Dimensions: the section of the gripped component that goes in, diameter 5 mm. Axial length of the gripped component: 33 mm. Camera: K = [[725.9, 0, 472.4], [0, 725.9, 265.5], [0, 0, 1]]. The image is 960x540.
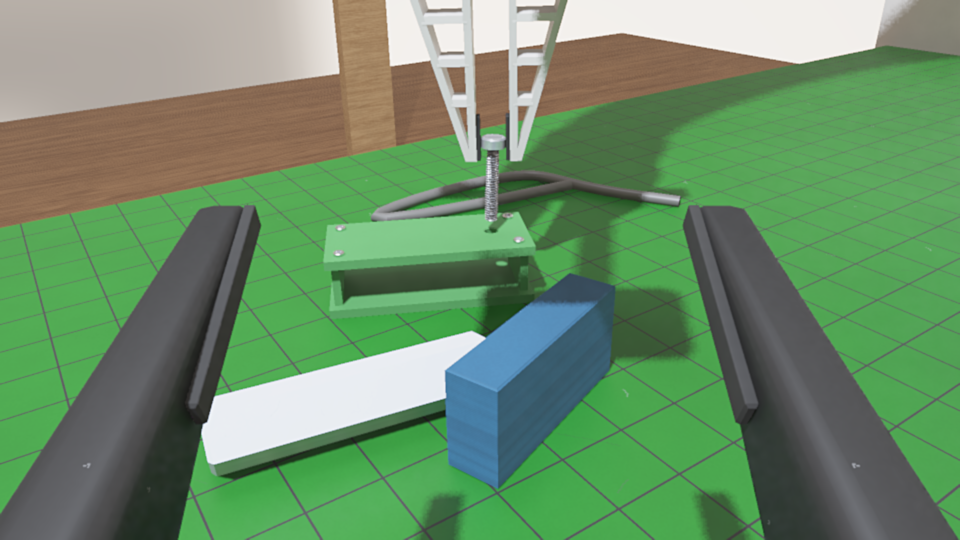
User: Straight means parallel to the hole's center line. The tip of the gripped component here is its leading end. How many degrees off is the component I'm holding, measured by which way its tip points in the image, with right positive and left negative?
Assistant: -2°

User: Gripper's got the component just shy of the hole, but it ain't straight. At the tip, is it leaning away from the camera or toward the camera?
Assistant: Toward

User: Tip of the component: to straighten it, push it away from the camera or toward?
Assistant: Away
